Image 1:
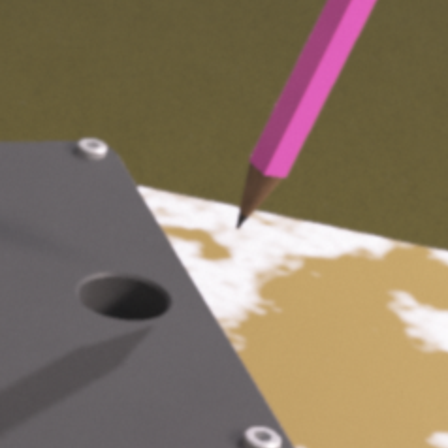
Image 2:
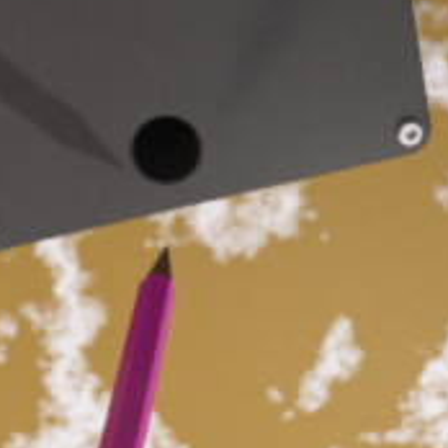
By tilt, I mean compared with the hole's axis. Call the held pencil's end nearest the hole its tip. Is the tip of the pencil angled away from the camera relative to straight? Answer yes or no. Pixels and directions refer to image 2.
no
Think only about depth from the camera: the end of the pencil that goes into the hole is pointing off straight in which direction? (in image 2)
Toward the camera
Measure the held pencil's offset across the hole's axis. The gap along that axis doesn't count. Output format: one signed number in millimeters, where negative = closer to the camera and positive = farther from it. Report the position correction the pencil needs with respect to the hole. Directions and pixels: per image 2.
-15.9
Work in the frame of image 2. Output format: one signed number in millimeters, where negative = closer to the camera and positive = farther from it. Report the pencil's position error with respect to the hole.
15.9
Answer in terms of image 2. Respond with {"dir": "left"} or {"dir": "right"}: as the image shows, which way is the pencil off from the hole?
{"dir": "left"}
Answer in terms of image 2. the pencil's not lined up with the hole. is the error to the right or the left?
to the left
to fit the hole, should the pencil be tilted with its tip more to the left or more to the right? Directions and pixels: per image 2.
left
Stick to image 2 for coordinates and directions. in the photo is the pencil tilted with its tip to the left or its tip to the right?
right
